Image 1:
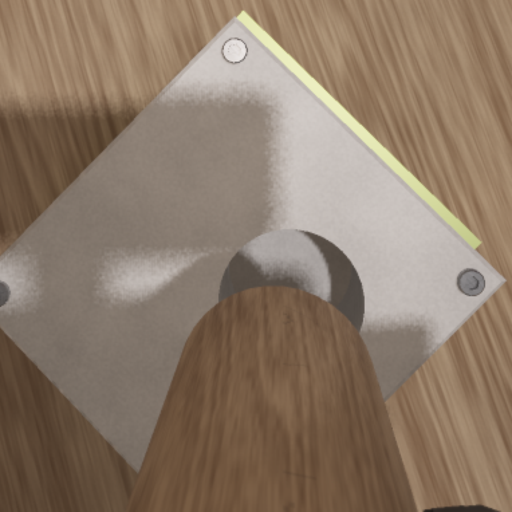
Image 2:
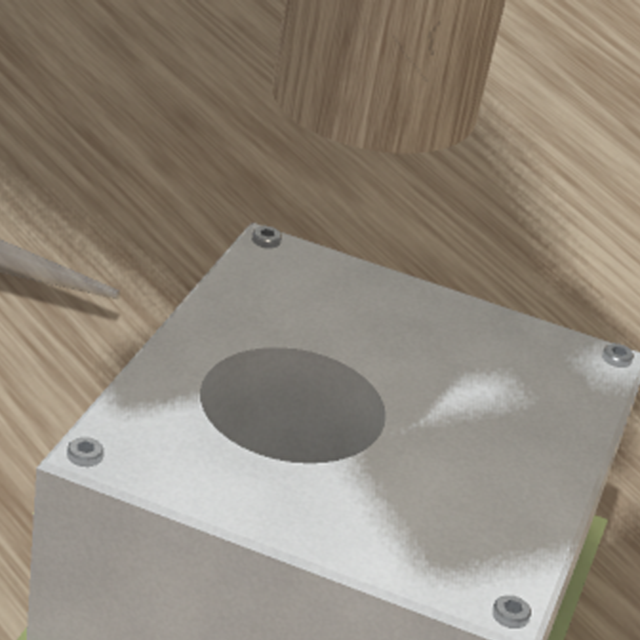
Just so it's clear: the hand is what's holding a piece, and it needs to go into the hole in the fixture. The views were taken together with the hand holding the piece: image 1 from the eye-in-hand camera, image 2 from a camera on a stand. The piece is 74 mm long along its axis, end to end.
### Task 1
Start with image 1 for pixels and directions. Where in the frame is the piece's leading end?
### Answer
[275, 386]
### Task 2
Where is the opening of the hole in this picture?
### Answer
[291, 302]
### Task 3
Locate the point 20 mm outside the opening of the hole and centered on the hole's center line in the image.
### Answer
[291, 330]
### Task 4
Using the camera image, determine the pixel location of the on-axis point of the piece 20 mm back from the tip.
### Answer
[274, 442]
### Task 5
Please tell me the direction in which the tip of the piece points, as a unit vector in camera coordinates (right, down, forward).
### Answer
[0.09, 0.05, 1.00]
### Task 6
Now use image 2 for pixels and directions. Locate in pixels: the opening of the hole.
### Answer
[293, 402]
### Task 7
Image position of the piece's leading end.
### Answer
[374, 101]
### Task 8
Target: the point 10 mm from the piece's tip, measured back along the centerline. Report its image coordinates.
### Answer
[387, 37]
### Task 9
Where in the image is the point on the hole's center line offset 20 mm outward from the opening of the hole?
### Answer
[311, 304]
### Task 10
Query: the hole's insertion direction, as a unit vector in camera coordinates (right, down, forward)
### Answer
[-0.15, 0.77, 0.62]
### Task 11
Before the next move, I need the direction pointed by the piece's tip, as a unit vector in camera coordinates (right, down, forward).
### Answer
[-0.15, 0.77, 0.62]
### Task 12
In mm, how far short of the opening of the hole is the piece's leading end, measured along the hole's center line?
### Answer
57.0 mm
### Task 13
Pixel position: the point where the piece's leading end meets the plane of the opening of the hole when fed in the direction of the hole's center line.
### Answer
[314, 409]
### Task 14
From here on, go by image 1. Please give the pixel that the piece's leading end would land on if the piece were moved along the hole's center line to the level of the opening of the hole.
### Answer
[277, 291]
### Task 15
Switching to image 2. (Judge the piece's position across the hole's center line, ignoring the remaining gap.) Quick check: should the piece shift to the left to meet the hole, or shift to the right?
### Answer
It should shift to the left.
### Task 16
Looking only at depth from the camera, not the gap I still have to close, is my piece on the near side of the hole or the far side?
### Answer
It's on the near side.
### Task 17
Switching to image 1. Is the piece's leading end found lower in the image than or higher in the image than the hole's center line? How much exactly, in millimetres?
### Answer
2.4 mm higher
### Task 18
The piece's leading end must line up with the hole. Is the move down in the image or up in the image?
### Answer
down
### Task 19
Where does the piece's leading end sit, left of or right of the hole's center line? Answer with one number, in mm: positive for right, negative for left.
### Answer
-2.8
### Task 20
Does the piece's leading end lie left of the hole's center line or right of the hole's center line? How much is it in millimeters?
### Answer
2.8 mm left
